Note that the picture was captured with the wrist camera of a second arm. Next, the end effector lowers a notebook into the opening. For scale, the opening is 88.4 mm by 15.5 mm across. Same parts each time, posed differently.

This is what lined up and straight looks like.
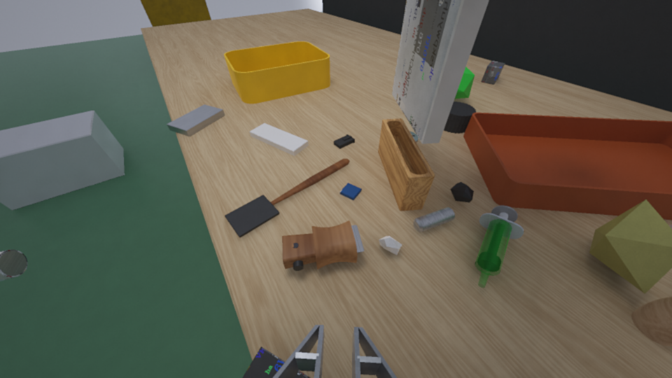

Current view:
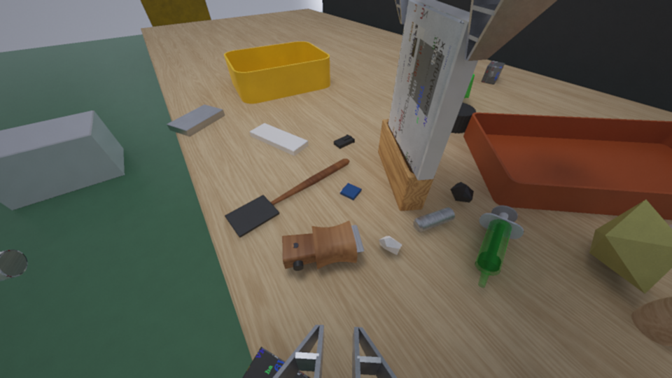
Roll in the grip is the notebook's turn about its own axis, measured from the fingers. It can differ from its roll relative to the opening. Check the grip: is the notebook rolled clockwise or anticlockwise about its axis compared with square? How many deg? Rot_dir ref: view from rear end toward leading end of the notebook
Clockwise, 4°

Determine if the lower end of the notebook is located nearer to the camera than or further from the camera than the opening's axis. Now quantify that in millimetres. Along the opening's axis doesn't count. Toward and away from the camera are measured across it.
Nearer, 8.2 mm
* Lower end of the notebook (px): (407, 147)

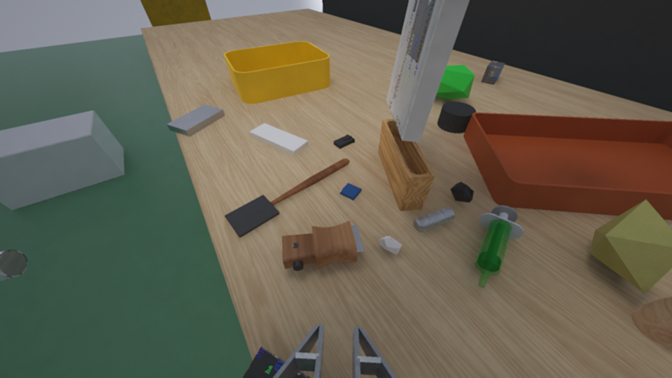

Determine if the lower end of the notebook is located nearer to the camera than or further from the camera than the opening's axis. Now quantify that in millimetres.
Nearer, 3.8 mm
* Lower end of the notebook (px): (400, 117)
